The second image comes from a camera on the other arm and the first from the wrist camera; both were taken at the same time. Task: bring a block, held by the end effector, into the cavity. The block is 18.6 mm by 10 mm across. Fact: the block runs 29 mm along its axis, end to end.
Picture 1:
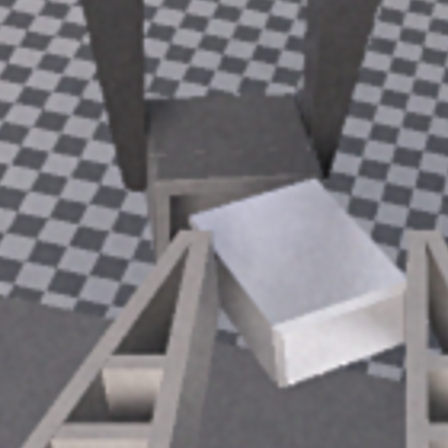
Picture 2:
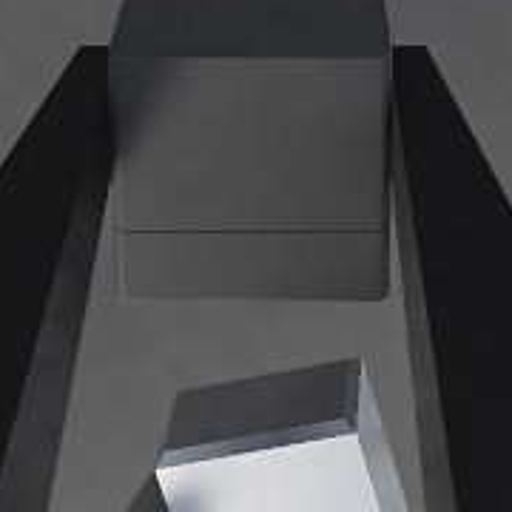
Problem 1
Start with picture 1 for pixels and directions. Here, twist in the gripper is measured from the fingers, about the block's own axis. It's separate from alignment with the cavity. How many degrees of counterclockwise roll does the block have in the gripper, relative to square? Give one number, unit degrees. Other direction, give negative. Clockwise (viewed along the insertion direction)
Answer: 0
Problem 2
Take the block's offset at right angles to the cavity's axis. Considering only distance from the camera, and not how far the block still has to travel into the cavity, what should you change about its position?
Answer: Move it farther from the camera
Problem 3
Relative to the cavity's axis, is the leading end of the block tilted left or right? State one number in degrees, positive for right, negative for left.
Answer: -16
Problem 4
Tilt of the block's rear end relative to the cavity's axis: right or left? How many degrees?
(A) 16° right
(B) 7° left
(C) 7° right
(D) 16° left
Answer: A
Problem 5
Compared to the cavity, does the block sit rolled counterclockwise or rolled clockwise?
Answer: counterclockwise
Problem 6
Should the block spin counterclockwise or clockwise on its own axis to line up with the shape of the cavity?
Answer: clockwise
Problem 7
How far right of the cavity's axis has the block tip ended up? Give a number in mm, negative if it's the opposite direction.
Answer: 2
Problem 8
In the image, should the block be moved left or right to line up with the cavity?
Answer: Left
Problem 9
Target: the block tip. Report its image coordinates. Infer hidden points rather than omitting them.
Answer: (253, 223)
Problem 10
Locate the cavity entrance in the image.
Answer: (239, 224)
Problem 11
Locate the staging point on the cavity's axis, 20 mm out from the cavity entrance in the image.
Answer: (257, 307)
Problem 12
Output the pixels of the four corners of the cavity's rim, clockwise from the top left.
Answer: (169, 194), (308, 188), (305, 252), (170, 260)
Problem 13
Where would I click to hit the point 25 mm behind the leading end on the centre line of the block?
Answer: (333, 322)
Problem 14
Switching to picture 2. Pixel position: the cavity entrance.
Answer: (254, 251)
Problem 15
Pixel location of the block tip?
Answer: (258, 404)
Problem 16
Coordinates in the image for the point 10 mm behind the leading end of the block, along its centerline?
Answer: (288, 497)
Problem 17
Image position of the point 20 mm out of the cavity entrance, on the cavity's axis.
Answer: (255, 432)
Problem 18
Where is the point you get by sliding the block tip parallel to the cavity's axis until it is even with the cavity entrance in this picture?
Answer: (257, 300)
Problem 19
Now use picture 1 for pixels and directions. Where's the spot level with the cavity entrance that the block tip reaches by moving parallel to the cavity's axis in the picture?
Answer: (243, 181)
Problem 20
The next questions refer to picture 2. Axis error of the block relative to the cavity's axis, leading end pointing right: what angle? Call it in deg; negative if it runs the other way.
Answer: -16
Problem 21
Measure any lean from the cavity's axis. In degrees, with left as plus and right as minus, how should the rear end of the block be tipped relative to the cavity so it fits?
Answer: +16°
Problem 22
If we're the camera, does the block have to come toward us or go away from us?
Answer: away from us
